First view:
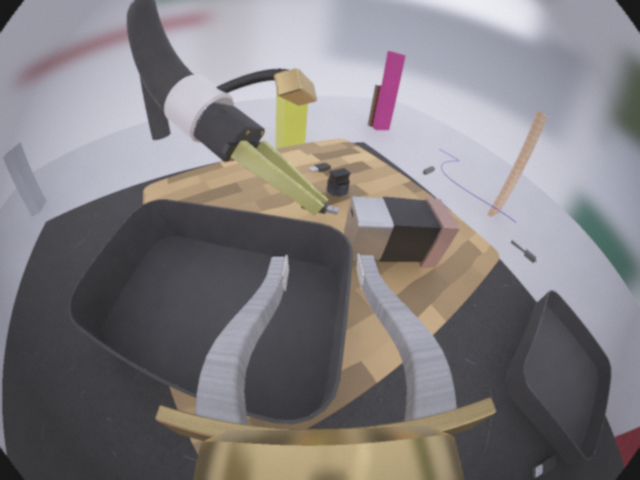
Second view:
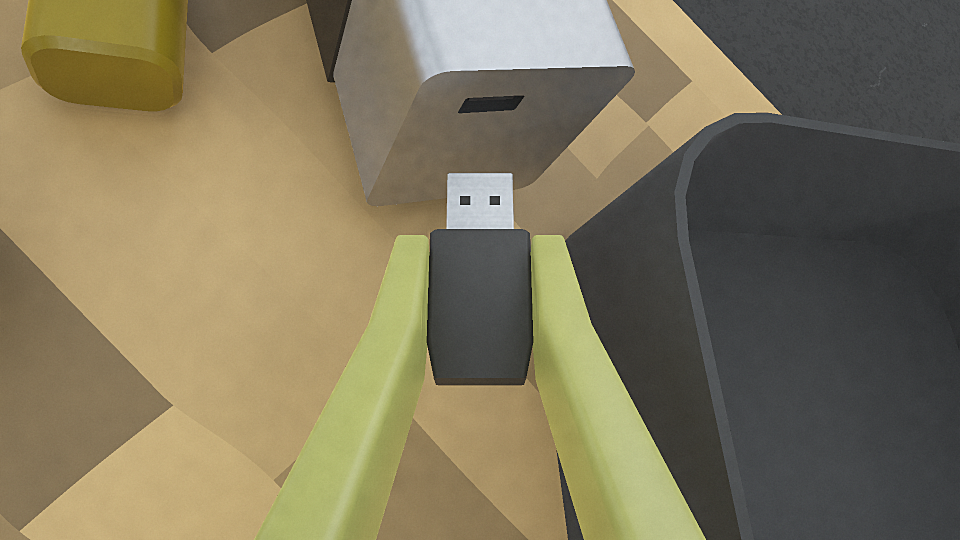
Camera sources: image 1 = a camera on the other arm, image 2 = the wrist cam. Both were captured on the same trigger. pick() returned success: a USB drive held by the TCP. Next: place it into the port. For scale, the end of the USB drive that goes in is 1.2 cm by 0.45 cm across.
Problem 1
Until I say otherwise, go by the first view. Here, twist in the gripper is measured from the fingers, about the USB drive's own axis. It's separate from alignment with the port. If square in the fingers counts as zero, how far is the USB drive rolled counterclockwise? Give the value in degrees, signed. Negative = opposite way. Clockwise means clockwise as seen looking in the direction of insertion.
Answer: 0

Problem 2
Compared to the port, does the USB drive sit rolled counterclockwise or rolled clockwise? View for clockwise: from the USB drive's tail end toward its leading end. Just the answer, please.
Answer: counterclockwise

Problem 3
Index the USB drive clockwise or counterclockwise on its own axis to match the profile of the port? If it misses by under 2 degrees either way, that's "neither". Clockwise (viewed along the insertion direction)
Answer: clockwise

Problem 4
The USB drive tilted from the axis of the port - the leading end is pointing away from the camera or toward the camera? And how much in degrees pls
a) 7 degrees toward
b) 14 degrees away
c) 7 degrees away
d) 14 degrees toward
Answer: d

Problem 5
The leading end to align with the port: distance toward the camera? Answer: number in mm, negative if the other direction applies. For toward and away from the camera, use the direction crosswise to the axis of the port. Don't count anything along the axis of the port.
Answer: 6

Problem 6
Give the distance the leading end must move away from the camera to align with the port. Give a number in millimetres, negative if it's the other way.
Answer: -6

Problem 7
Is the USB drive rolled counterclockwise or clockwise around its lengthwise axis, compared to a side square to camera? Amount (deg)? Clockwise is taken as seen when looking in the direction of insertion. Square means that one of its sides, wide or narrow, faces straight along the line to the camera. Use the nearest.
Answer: Hard to tell from this view: somewhere between 51 degrees clockwise and 10 degrees clockwise. I'd look again from closer, or from another side.
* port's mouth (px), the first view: [352, 212]
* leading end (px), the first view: [338, 211]
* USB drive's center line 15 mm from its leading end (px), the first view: [324, 208]
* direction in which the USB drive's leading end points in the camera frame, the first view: [0.96, 0.24, -0.11]
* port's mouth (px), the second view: [491, 104]
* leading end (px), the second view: [480, 178]
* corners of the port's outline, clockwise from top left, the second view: [466, 98], [525, 95], [514, 110], [456, 113]
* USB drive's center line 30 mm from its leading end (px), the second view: [480, 334]
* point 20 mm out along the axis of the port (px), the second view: [522, 198]
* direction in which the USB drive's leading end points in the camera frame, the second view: [0.00, -0.93, 0.36]
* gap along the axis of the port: 13 mm
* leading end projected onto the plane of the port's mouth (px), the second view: [460, 116]
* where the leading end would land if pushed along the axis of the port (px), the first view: [350, 212]
